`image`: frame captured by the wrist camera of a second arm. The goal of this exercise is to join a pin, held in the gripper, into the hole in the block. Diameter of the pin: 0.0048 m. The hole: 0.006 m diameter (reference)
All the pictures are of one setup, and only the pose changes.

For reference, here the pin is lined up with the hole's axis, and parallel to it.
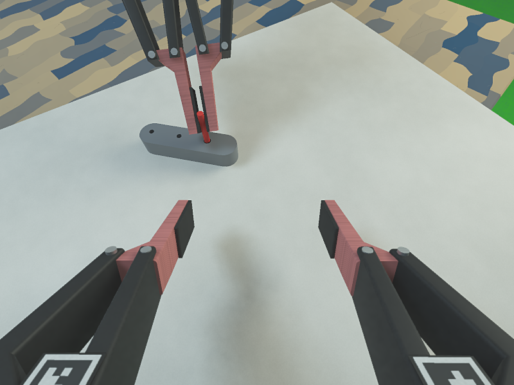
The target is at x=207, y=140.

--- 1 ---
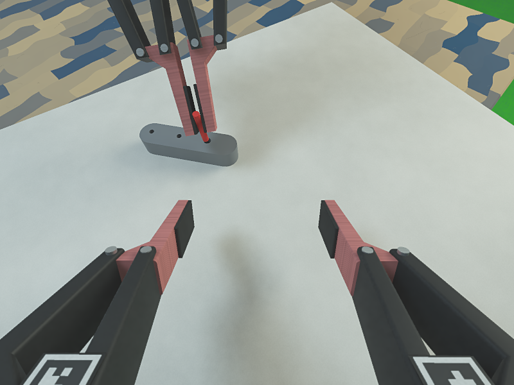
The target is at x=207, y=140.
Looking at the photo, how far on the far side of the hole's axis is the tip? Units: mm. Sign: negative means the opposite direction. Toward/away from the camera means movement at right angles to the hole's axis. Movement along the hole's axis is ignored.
-5.9
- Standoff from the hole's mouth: 8.7 mm

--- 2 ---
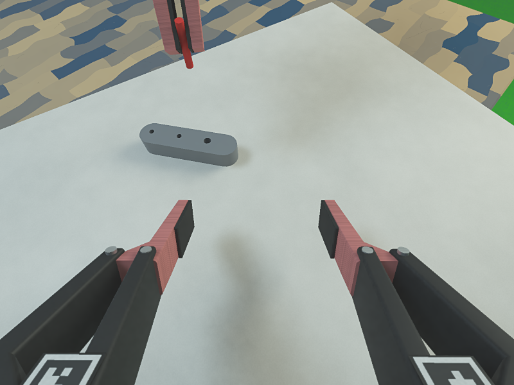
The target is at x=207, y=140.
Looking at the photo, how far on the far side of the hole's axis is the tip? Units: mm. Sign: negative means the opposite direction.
10.5
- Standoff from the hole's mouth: 60.5 mm

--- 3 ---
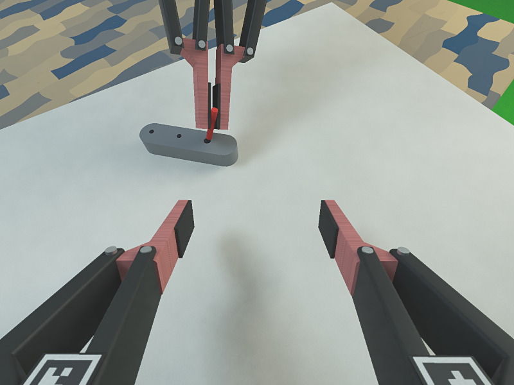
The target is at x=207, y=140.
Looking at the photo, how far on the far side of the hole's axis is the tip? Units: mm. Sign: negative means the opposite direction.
0.9
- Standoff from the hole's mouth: 2.2 mm

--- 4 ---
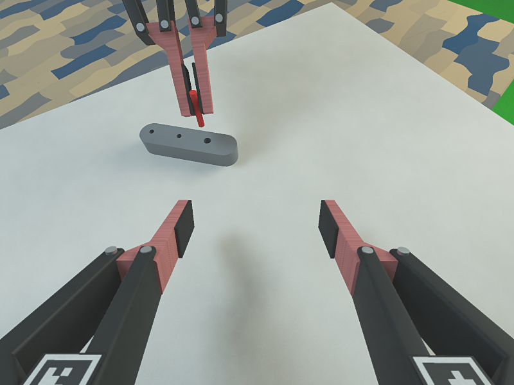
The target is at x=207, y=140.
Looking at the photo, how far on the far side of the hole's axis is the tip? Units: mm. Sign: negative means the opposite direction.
1.1
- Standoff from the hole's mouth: 17.4 mm

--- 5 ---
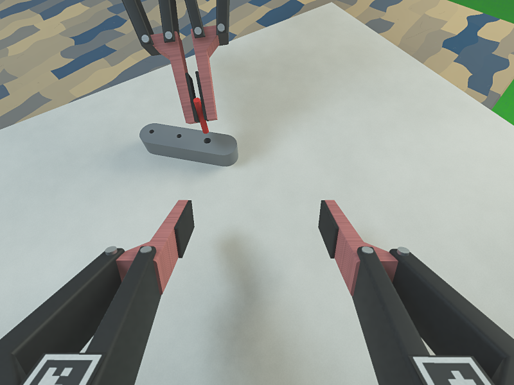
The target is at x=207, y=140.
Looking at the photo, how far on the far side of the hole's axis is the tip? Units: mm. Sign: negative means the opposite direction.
-1.1
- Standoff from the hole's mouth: 11.8 mm

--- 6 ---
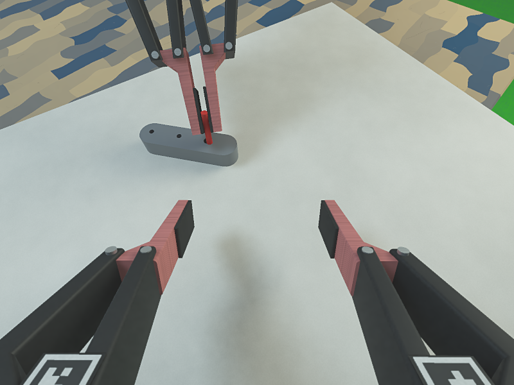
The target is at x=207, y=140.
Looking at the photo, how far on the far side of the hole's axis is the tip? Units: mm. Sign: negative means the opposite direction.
-2.9
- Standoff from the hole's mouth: 0.4 mm

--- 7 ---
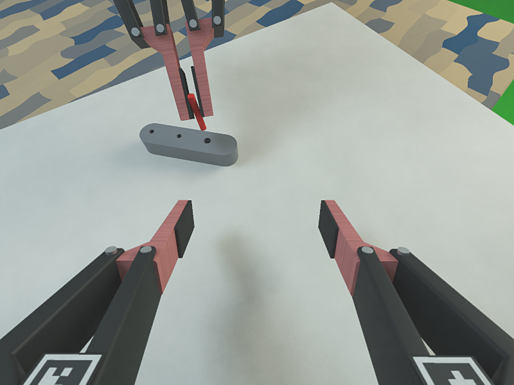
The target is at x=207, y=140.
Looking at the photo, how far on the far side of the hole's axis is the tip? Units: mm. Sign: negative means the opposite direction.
-2.2
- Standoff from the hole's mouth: 16.9 mm
